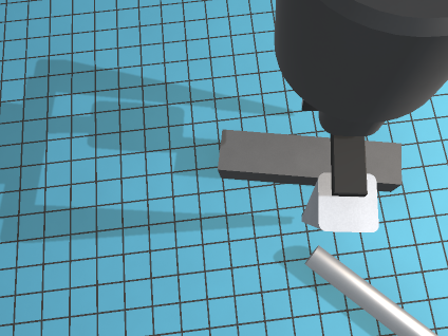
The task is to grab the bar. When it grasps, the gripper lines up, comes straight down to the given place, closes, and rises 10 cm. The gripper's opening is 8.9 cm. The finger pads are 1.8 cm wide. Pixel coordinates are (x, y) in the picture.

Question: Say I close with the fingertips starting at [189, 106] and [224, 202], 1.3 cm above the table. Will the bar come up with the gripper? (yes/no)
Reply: no
